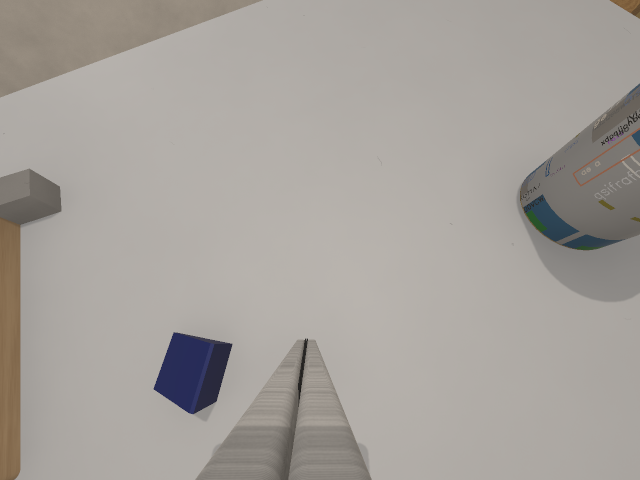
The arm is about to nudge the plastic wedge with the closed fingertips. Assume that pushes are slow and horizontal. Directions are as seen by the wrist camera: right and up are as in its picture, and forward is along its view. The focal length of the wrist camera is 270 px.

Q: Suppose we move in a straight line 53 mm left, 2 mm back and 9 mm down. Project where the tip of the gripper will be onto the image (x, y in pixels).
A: (209, 368)

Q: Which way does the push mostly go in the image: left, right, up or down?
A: left

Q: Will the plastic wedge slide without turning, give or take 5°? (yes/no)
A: yes
